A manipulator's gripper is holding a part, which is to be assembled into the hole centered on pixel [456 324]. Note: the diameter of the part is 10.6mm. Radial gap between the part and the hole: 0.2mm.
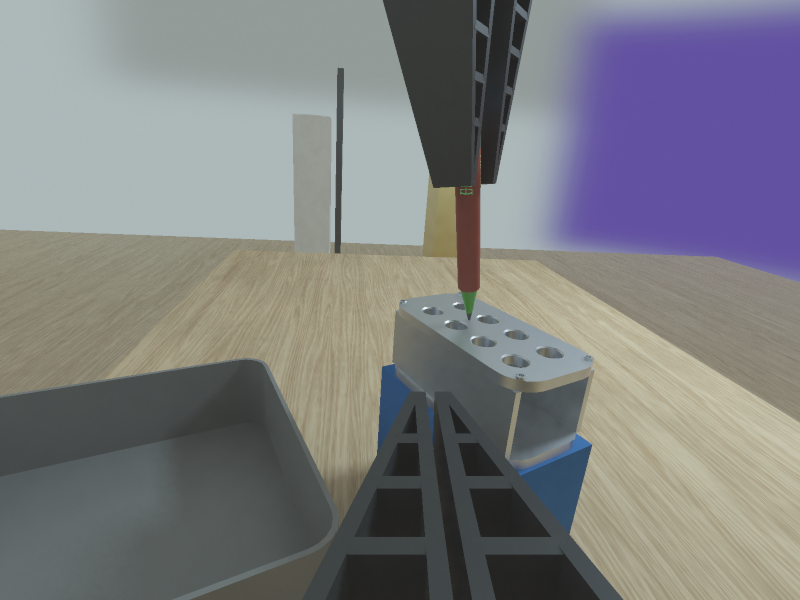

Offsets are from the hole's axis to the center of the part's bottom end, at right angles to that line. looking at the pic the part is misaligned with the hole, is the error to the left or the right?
to the right
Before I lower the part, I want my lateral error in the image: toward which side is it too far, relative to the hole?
The right.
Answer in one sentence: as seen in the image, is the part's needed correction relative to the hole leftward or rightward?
Its needed correction is leftward.
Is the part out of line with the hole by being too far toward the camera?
No
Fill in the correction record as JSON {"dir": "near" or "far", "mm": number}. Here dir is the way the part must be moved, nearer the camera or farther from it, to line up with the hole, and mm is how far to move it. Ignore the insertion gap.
{"dir": "near", "mm": 8.2}
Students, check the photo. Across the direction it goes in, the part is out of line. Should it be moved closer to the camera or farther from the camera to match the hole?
Closer
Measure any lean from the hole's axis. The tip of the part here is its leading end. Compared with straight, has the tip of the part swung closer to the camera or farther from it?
farther
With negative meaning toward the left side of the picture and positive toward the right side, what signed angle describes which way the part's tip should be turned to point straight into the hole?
-6°
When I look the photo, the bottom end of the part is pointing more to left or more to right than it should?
right
